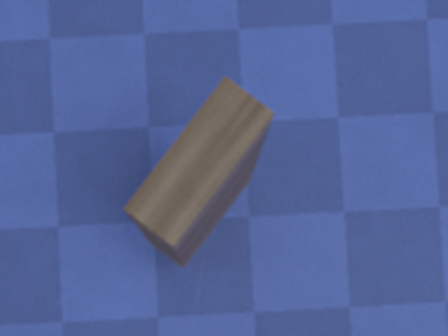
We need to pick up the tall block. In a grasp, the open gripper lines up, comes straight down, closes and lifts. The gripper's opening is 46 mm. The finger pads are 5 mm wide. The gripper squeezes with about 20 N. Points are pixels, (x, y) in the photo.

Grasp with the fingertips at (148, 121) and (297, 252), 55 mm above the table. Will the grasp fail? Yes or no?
No
